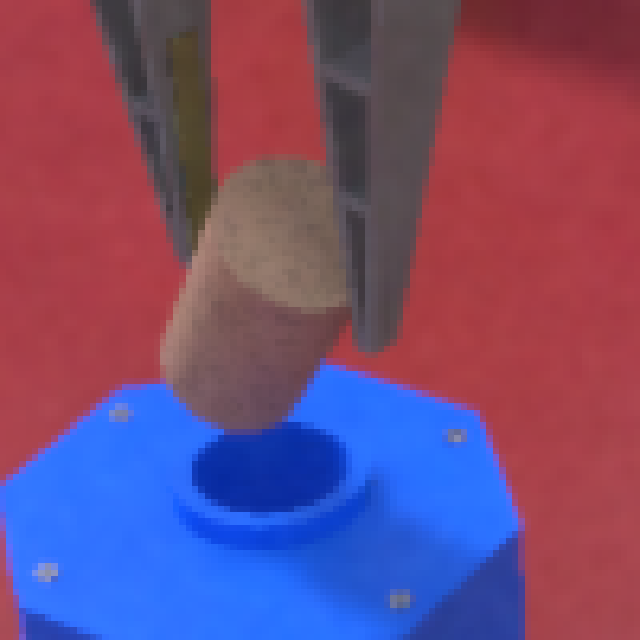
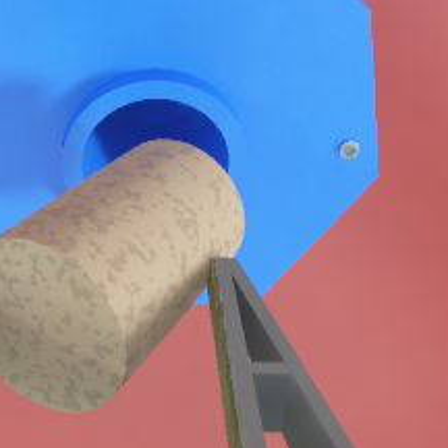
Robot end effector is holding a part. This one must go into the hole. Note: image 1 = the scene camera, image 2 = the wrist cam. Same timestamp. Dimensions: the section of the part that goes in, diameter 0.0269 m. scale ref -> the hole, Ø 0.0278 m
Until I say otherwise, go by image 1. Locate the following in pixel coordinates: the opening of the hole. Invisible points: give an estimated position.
[270, 467]
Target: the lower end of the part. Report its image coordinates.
[233, 367]
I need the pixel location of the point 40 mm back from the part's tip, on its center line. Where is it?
[296, 236]
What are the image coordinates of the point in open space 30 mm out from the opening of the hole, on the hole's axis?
[255, 318]
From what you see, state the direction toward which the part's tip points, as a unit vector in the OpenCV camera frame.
[-0.29, 0.37, 0.88]
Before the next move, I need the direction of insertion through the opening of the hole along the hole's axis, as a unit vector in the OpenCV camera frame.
[0.06, 0.74, 0.67]
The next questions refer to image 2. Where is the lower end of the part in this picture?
[177, 208]
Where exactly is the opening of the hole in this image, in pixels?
[155, 164]
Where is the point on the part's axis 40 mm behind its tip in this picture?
[44, 323]
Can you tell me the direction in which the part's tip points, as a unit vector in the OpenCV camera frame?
[0.52, -0.43, 0.74]
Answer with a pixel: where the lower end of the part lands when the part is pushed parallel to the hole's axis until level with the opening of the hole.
[170, 147]
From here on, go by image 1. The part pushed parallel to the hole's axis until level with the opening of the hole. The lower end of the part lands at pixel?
[244, 471]
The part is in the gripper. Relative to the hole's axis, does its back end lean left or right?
right
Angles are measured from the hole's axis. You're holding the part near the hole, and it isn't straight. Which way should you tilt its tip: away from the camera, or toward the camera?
toward
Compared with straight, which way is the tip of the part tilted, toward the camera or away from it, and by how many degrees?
Away from the camera, 27°
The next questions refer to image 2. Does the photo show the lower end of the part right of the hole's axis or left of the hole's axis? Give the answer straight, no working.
right
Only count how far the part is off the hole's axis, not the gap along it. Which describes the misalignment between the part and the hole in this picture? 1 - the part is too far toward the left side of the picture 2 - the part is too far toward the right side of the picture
2
